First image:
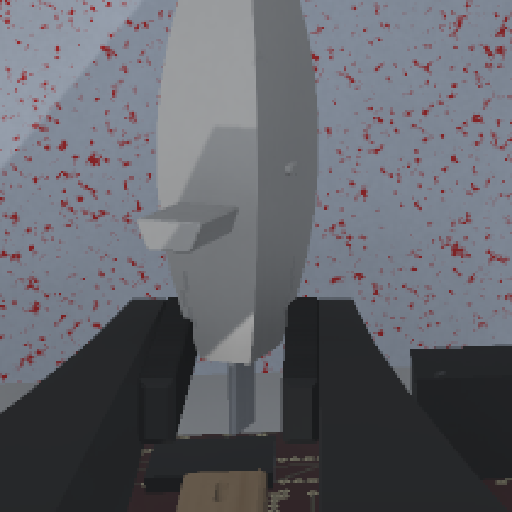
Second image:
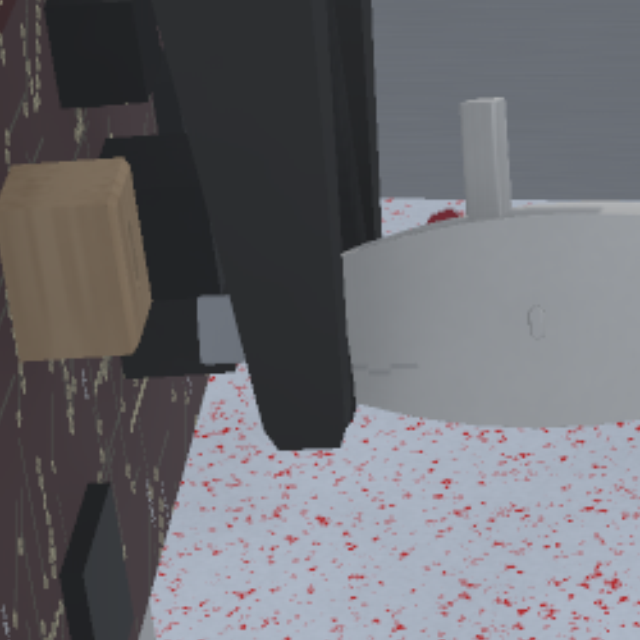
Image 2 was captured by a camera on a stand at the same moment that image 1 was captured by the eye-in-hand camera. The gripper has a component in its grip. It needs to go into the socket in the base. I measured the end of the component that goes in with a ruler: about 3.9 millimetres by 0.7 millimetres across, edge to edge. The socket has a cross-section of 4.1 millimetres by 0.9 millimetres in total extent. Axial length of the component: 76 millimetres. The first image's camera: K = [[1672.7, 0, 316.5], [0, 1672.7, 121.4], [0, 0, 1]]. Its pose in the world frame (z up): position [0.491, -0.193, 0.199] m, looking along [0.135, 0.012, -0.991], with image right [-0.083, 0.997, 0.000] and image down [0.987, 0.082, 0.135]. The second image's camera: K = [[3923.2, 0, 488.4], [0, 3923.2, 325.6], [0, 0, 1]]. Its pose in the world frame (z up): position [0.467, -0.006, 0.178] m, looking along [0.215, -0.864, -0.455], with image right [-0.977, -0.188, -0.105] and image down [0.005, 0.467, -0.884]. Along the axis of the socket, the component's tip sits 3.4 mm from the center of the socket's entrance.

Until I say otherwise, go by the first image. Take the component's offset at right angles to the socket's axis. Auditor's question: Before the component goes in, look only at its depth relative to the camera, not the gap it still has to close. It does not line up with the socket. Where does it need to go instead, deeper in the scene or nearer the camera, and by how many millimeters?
Nearer the camera, 4.2 mm
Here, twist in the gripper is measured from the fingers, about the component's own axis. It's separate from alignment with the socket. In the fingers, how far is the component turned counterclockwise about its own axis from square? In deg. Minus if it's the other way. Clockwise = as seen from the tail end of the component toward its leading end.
-21
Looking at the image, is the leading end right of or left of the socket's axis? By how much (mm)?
right, 1.8 mm
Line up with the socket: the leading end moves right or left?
left
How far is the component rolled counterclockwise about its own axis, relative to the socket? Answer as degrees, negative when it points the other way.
-21
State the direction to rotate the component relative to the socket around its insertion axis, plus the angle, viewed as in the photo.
counterclockwise, 21°
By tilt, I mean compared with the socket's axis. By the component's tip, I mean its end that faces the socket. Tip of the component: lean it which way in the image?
Right
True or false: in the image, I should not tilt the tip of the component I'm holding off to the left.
True
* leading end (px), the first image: (242,427)
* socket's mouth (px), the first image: (221,491)
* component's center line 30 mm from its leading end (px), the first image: (239,26)
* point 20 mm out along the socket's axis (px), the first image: (207,220)
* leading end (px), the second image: (199,330)
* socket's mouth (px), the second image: (134,255)
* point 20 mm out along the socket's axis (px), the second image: (484,231)
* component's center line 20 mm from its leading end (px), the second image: (549,313)
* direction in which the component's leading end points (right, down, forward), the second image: [-0.99, 0.05, 0.14]
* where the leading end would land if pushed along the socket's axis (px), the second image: (141,334)
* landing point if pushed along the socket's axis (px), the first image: (244,470)
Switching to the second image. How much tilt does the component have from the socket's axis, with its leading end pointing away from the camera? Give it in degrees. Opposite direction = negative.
+2
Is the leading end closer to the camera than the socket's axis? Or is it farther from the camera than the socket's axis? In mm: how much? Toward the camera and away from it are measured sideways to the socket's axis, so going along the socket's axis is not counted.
farther, 0.6 mm
